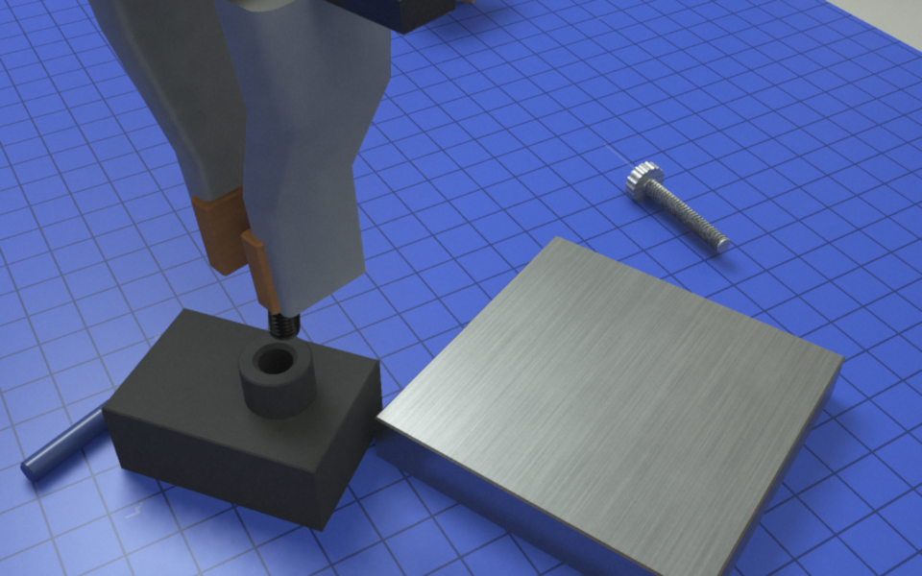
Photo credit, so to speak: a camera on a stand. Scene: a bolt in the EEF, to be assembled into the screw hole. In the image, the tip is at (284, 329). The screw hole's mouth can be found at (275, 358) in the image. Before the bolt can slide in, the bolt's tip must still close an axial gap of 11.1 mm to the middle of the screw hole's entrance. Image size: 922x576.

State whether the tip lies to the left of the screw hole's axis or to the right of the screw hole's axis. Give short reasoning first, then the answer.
Tip at (284, 329), screw hole at (275, 358)
Gap along the axis ≈ 11.1 mm
Pushed straight in, it lands at (288, 360)
Its miss has a component of 13.1 px to the right
Scale that way ≈ 4.01 px/mm
Offset = 13.1 / 4.01 = 3.3 mm
So: right

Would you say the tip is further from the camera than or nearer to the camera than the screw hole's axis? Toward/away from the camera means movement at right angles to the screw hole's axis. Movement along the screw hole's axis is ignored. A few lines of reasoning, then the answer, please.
Tip at (284, 329), screw hole at (275, 358)
Gap along the axis ≈ 11.1 mm
Pushed straight in, it lands at (288, 360)
Its miss has a component of 4.6 px nearer to the camera
Scale that way ≈ 2.8 px/mm
Offset = 4.6 / 2.8 = 1.6 mm
So: nearer

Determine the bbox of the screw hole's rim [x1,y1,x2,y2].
[257, 345, 293, 371]

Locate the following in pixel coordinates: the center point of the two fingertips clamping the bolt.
(286, 263)

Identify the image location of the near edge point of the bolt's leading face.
(285, 340)

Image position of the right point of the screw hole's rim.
(293, 355)

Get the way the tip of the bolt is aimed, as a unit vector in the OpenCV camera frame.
[-0.11, 0.72, 0.69]

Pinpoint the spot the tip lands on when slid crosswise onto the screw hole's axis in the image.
(270, 327)

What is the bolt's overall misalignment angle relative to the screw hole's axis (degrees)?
6 deg
